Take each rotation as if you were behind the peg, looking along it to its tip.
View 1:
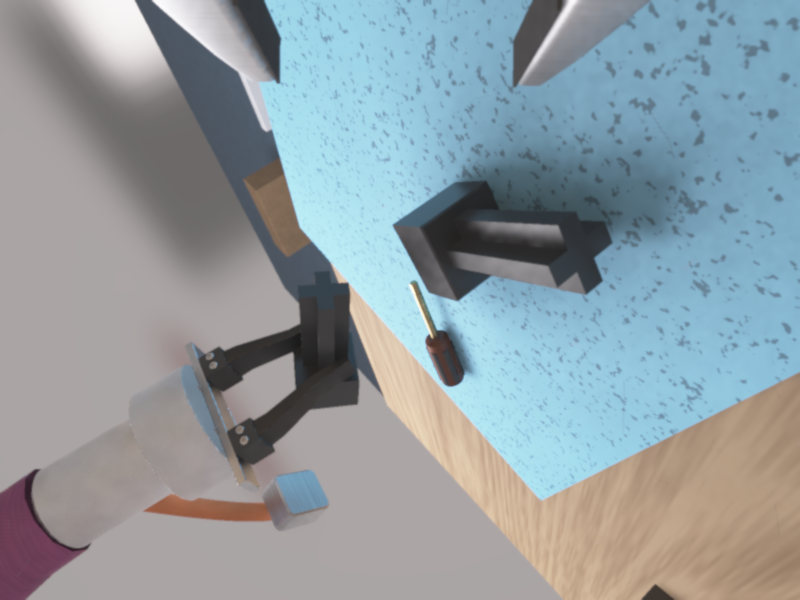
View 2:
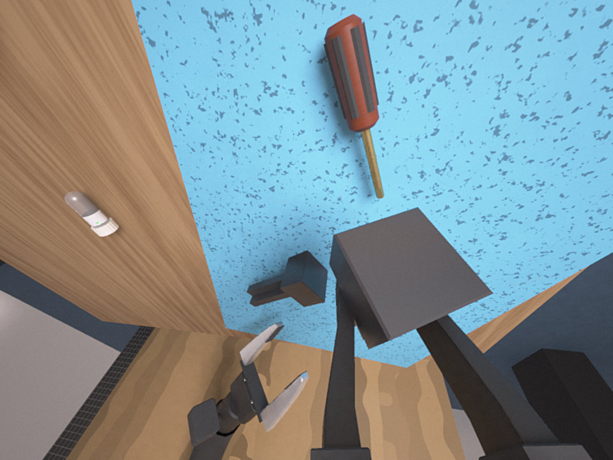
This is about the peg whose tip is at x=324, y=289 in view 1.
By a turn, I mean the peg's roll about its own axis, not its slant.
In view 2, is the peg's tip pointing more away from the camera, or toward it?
Away
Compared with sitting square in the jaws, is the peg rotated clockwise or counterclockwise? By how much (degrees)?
19.5 deg counterclockwise
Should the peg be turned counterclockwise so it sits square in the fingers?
No
